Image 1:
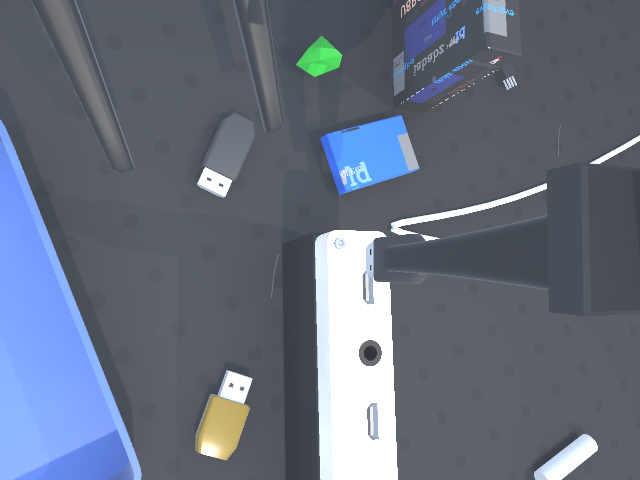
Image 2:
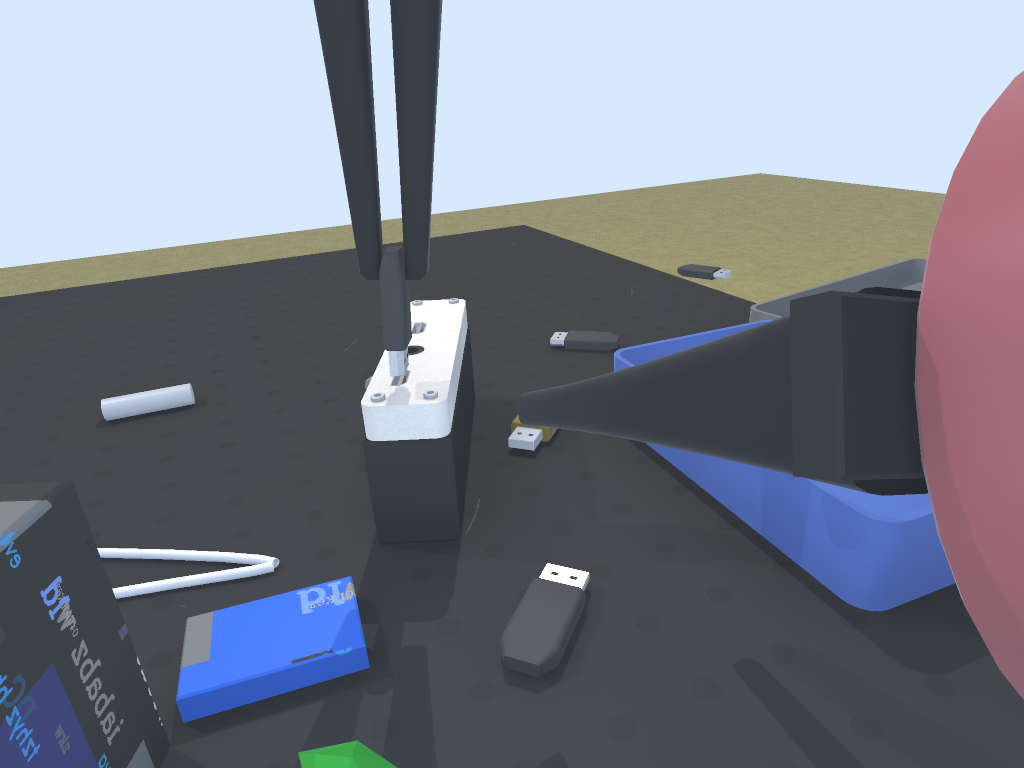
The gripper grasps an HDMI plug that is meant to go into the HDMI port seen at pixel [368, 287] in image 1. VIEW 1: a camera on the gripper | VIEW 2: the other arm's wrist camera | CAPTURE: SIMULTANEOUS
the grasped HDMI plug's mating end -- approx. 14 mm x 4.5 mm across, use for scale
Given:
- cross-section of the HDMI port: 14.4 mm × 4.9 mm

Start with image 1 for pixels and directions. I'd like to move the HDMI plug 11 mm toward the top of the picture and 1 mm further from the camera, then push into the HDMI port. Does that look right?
Not yet. That move goes the wrong way. Tilt the HDMI plug's rear end 4° toward the top of the picture and 3° further from the camera, pivoting on its tip. Shift the HDMI plug 11 mm toward the bottom of the picture and 1 mm further from the camera. Then push it straight in.
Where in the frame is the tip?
[371, 260]
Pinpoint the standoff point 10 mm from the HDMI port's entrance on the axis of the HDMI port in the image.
[380, 286]
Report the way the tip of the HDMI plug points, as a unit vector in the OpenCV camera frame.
[-0.35, 0.05, 0.94]
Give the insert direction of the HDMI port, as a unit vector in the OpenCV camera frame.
[-0.39, 0.12, 0.91]
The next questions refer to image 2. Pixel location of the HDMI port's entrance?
[401, 377]
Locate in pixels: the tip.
[400, 369]
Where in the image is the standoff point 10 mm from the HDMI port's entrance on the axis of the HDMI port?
[397, 350]
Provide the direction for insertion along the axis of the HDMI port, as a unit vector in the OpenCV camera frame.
[0.05, 0.91, 0.41]
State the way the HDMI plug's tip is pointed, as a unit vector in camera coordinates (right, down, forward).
[0.00, 0.94, 0.34]
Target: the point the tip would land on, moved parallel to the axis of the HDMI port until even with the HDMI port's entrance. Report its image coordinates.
[402, 389]
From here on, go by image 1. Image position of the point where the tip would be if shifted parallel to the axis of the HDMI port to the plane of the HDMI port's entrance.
[362, 261]
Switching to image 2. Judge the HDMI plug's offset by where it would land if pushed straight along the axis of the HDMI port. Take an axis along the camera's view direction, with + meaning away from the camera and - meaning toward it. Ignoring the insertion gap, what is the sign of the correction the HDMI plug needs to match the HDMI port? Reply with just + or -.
+
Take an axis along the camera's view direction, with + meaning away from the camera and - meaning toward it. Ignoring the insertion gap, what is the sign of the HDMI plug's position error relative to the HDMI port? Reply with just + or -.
-
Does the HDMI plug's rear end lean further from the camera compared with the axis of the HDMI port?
Yes
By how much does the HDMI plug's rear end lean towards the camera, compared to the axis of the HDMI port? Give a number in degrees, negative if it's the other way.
-4
